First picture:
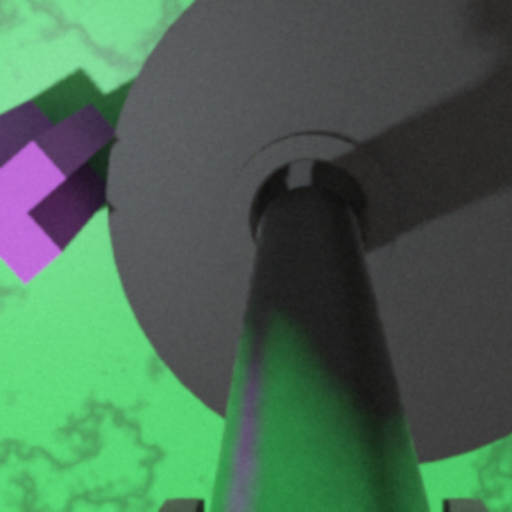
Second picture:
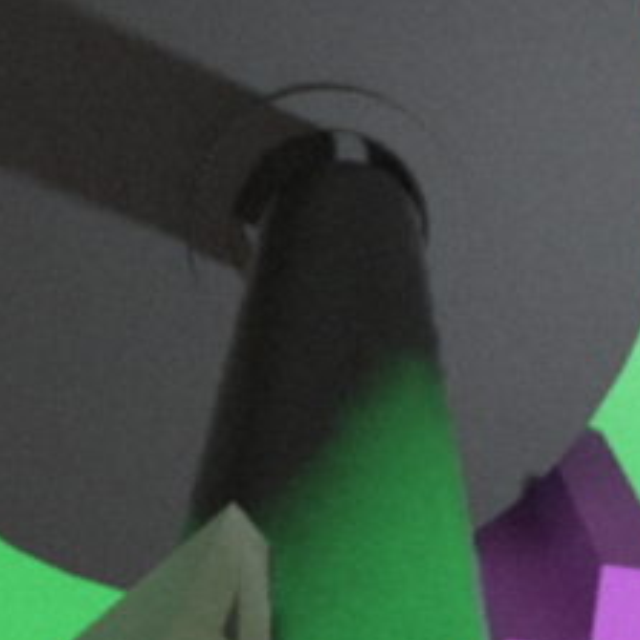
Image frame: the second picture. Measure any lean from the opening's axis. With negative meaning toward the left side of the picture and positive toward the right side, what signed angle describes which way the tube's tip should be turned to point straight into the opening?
-4°
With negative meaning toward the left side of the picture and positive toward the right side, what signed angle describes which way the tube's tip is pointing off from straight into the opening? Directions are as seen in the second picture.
+4°
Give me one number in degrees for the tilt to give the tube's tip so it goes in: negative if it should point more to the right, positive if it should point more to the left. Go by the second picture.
+4°
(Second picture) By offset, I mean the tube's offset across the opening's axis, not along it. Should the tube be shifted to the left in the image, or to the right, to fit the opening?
It should be shifted to the left.
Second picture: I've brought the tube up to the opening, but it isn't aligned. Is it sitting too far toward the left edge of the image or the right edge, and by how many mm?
The right edge, 2 mm
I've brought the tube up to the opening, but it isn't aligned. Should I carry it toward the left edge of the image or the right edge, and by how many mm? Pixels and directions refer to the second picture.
The left edge, 2 mm
